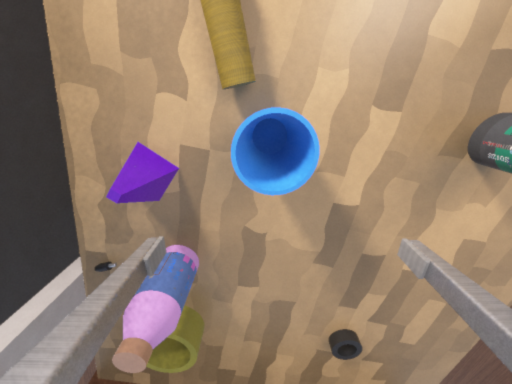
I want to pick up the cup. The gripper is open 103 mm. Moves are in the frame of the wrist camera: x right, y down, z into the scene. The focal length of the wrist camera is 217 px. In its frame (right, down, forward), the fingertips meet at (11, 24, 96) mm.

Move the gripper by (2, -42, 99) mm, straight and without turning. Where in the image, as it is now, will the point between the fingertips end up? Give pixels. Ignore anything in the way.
(270, 171)

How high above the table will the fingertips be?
66 mm

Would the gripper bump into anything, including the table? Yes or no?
No

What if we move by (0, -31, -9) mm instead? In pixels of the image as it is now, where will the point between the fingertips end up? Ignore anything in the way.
(284, 174)

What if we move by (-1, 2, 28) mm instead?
(273, 236)

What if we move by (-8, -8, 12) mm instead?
(261, 222)

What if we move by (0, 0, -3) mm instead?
(282, 247)

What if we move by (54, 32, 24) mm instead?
(374, 292)

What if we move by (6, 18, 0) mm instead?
(295, 286)

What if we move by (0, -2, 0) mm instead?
(281, 241)
